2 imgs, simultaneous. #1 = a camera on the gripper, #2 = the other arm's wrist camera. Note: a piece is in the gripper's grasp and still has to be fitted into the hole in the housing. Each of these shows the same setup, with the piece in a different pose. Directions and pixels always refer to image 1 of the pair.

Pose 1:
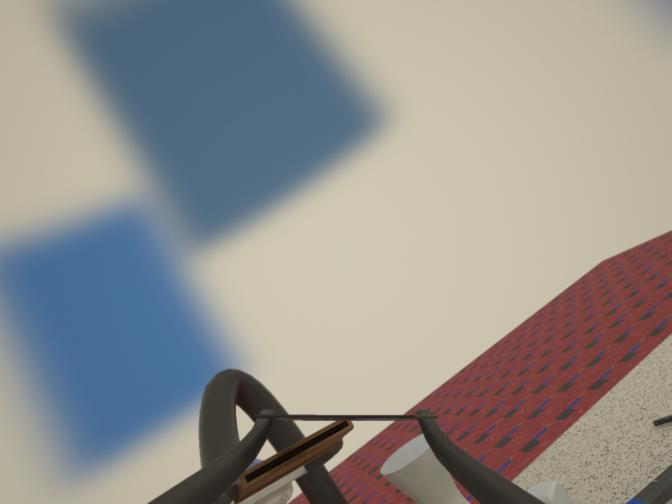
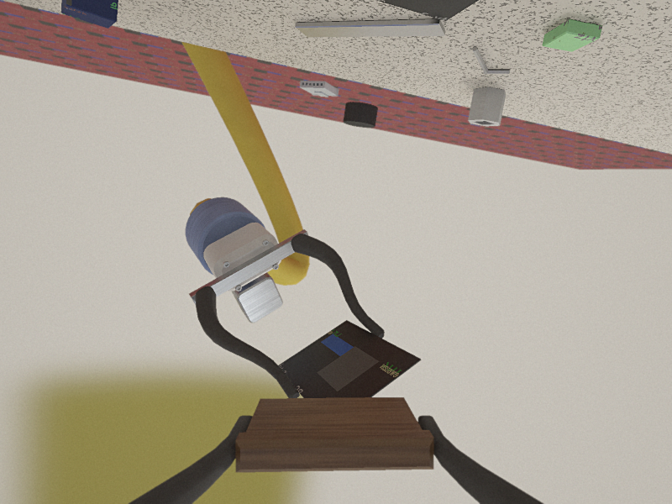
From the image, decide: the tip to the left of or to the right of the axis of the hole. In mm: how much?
18.2 mm right

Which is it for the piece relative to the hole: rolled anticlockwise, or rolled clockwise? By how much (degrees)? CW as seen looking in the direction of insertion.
28° clockwise

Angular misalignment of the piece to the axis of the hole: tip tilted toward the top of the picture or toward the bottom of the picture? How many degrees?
14° up

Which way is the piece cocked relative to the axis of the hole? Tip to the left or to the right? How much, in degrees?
16° right

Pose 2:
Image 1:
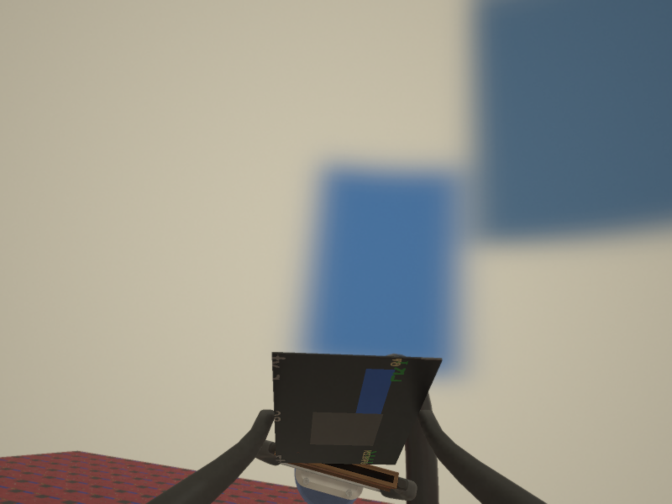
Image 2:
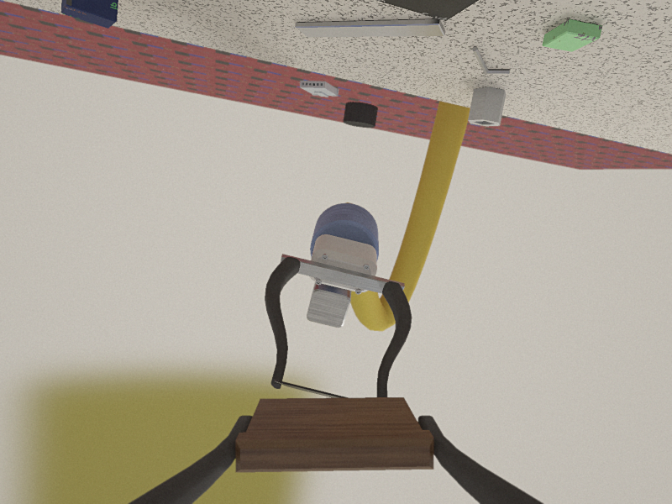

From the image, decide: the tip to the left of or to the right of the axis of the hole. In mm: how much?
0.0 mm

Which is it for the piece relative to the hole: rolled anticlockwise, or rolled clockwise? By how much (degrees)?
14° anticlockwise

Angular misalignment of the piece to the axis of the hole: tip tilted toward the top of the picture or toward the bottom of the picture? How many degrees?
19° down

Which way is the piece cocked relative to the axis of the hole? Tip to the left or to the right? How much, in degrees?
4° left

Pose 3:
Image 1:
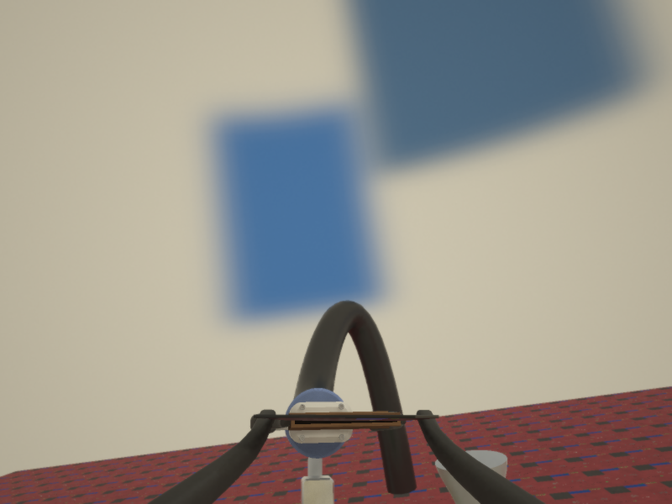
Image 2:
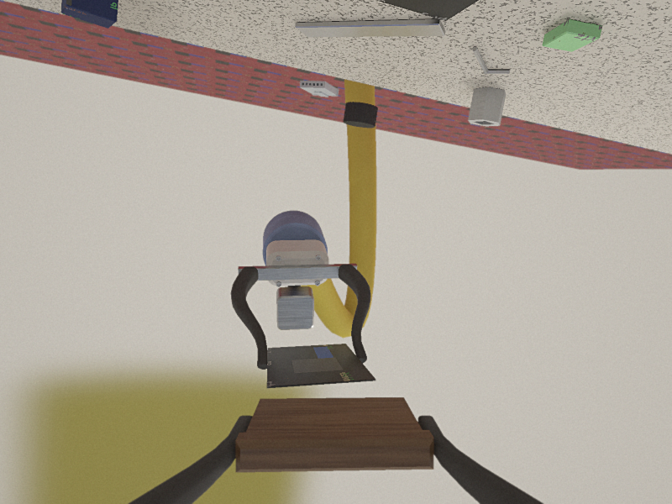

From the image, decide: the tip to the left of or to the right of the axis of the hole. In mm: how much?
4.1 mm left

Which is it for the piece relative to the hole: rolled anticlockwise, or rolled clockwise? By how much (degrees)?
1° clockwise

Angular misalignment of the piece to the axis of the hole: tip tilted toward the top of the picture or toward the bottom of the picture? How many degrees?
0°

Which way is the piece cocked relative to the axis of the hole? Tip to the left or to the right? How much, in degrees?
7° right

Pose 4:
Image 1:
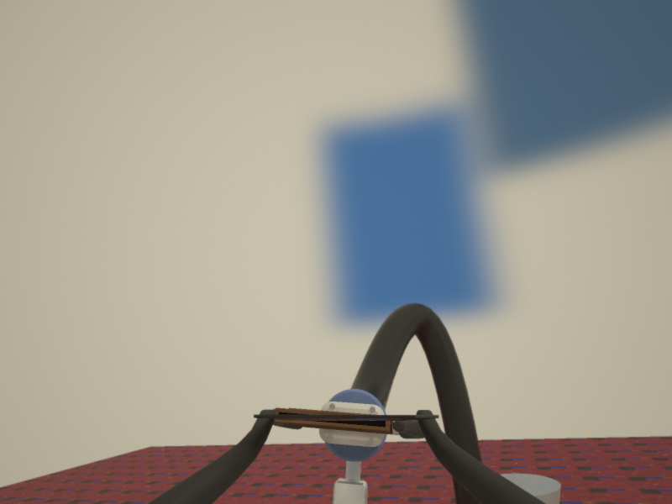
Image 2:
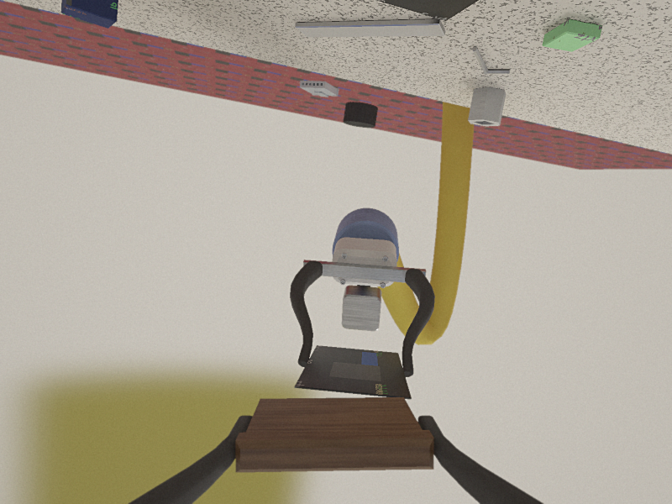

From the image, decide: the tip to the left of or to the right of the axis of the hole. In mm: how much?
9.6 mm right

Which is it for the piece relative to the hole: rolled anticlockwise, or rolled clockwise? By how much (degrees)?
4° anticlockwise

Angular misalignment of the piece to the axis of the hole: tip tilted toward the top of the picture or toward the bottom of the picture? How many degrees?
1° up

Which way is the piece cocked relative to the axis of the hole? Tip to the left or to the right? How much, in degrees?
6° left

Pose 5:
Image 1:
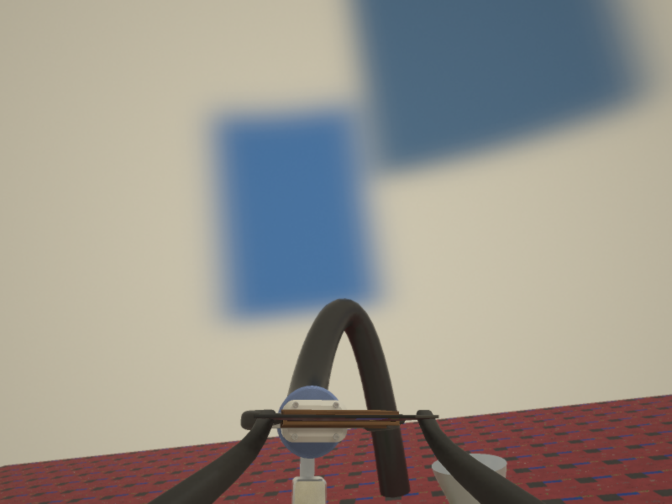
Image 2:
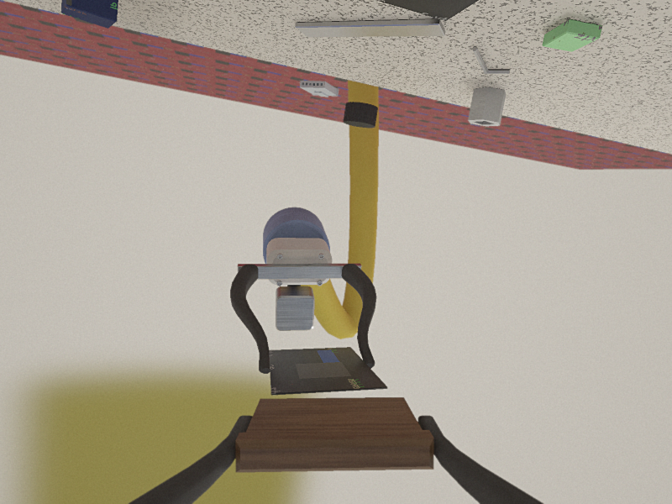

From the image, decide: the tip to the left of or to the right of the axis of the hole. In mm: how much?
0.4 mm left

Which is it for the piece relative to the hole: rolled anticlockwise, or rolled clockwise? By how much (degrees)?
0°

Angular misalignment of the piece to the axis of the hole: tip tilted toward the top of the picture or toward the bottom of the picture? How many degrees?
0°

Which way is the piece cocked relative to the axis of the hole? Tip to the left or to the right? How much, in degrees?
8° right
